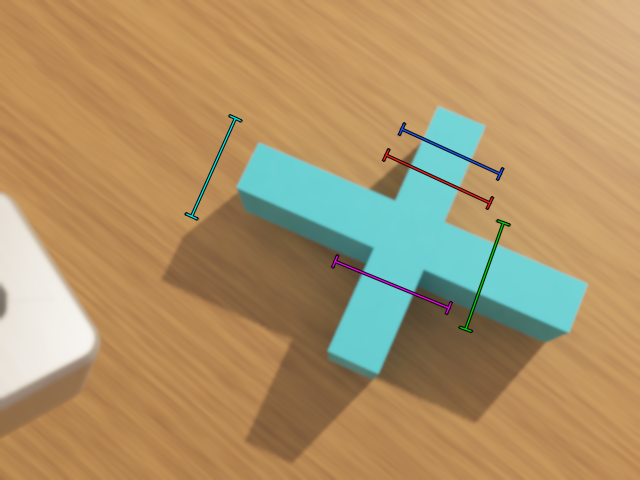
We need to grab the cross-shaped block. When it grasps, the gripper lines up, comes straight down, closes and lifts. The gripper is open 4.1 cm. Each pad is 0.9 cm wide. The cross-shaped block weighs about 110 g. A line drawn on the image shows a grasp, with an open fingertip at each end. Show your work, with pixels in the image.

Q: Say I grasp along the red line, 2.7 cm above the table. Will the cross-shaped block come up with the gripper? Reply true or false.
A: Open fingertips: (386, 155) and (489, 203)
Way in: clear.
The fingers overlap it by 0.3 cm from their tips.
Width at the pads: 1.8 cm
Once gripped, the pads press on it head-on.
Weight: about 110 g
Center of mass: (405, 244), 2.4 cm horizontally from the middle of where it's gripped
The pads can hold that.
Answer: true
